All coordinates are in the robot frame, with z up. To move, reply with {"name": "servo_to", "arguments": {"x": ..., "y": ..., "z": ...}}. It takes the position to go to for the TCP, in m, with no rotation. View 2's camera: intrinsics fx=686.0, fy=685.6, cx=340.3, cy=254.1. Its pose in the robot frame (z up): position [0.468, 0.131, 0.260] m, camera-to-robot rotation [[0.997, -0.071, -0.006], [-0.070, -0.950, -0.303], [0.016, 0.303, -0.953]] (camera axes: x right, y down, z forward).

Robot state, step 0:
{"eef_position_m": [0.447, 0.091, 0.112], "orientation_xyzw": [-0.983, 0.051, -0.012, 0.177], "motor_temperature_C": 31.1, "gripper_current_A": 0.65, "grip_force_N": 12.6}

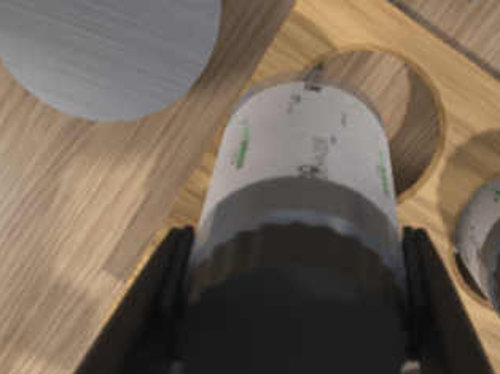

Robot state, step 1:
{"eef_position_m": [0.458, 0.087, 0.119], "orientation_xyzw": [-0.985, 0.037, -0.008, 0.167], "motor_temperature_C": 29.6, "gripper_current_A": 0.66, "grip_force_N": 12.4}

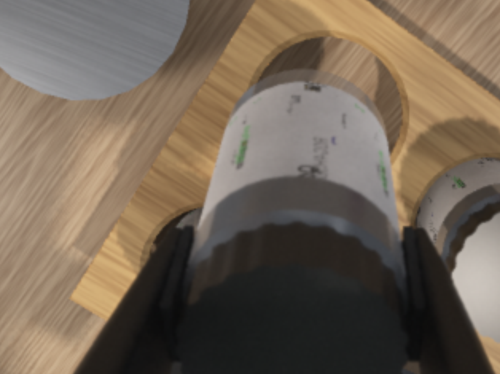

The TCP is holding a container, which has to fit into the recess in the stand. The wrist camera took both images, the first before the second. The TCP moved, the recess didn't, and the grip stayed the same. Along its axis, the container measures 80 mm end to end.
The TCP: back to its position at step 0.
{"name": "servo_to", "arguments": {"x": 0.447, "y": 0.091, "z": 0.112}}
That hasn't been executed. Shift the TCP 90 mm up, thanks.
{"name": "servo_to", "arguments": {"x": 0.458, "y": 0.087, "z": 0.209}}
